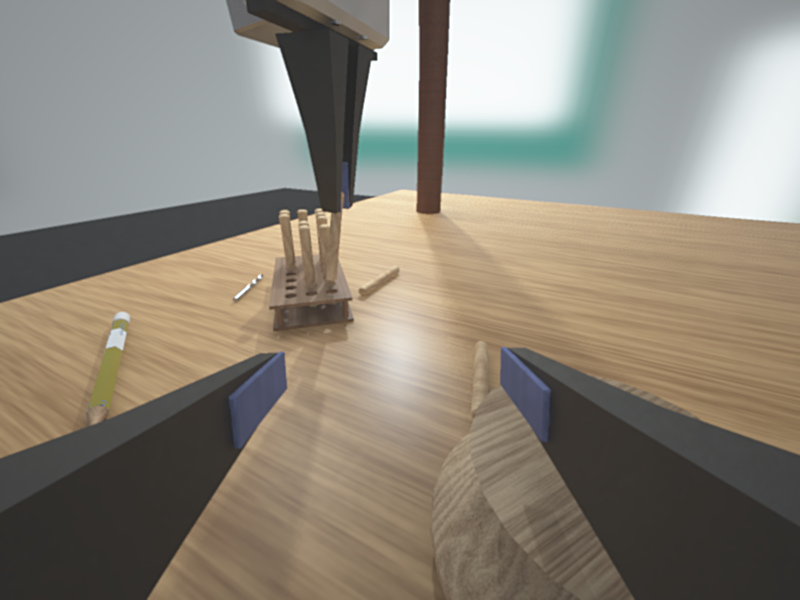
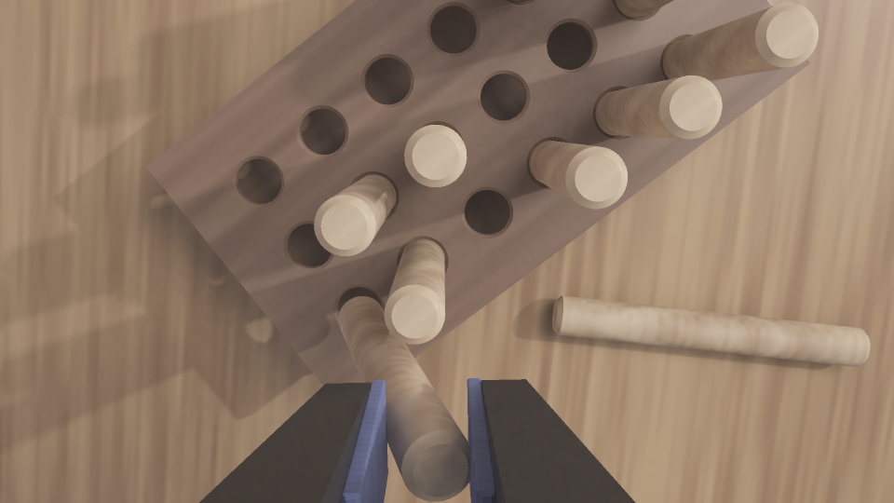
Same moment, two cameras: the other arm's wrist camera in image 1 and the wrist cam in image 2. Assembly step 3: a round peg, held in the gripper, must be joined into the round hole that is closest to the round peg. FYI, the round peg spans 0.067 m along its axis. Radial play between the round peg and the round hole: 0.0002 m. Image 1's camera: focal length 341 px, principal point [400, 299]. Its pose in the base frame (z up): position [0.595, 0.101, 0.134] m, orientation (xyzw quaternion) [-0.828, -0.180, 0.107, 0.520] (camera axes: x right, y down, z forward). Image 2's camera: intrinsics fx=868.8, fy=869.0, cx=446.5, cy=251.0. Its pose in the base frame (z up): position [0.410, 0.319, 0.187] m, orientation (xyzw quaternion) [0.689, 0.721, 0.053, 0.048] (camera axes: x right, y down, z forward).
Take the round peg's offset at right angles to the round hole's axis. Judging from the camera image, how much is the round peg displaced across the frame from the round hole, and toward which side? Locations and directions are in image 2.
1 mm toward the right
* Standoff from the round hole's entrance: 9 mm
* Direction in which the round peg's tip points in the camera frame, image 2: [-0.23, -0.18, 0.96]
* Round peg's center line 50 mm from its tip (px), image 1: [336, 215]
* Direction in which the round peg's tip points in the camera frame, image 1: [-0.13, 0.96, 0.25]
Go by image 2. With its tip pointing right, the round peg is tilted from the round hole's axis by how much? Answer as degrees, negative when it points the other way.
-13
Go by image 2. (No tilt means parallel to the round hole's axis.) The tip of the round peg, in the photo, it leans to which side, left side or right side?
left
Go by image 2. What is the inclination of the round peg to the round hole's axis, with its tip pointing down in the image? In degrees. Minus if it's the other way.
-2
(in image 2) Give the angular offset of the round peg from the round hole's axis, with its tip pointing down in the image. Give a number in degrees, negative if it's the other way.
-2
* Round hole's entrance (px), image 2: [359, 309]
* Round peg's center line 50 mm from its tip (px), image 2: [411, 414]
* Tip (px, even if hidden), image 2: [360, 317]
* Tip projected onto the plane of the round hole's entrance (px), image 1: [332, 290]
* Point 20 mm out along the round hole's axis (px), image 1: [329, 267]
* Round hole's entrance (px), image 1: [331, 291]
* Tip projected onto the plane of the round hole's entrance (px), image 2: [365, 307]
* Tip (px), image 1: [331, 280]
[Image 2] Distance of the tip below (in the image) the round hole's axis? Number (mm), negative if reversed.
-1
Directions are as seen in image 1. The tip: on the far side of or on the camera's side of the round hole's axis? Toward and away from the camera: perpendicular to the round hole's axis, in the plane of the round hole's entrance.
Far side
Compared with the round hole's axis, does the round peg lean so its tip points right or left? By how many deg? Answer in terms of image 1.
Left, 9 degrees
